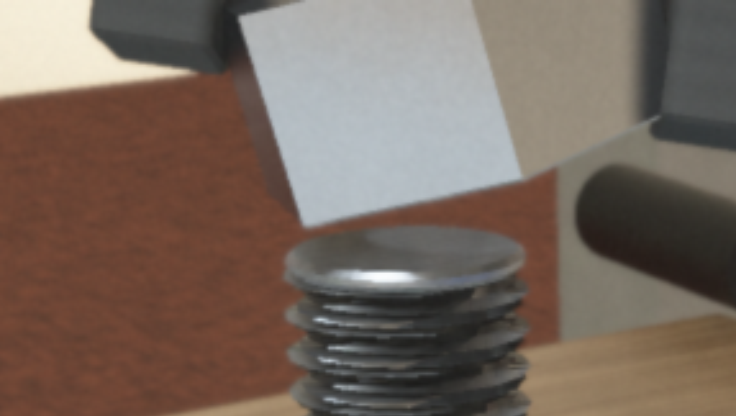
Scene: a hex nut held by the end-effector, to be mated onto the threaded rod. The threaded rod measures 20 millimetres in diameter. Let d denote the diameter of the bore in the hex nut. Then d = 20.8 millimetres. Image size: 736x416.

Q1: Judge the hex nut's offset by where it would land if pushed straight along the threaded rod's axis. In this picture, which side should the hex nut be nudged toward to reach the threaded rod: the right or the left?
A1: It should be nudged toward the left.
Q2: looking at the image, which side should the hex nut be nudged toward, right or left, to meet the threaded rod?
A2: left
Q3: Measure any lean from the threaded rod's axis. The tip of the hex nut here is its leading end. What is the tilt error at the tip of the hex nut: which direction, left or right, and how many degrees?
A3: Right, 15°
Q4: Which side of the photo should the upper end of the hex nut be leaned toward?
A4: The right.
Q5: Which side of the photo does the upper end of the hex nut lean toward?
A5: The left.
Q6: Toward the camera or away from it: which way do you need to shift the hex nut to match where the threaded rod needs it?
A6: Toward
